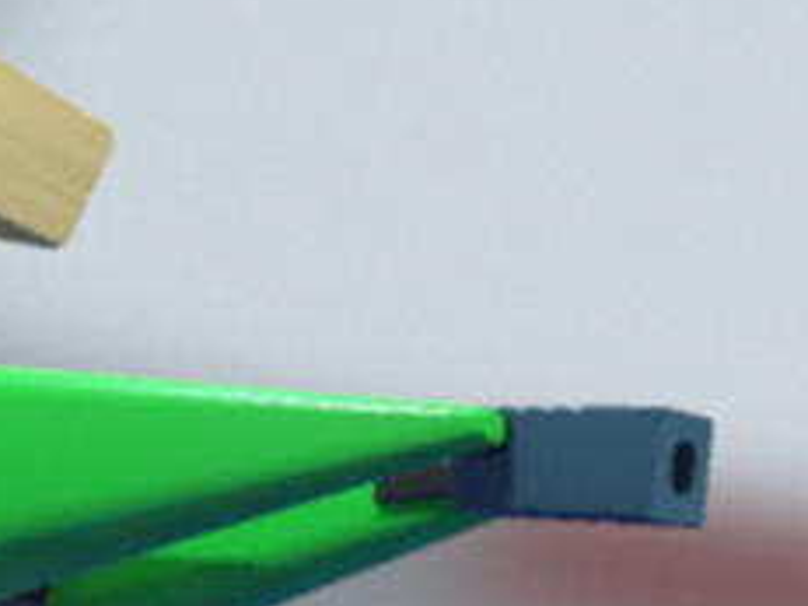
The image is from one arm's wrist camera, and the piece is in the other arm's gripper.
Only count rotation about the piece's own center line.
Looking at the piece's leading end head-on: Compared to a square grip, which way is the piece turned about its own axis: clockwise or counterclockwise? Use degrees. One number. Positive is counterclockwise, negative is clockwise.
9

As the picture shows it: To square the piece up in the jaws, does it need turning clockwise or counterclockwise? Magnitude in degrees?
9 degrees clockwise
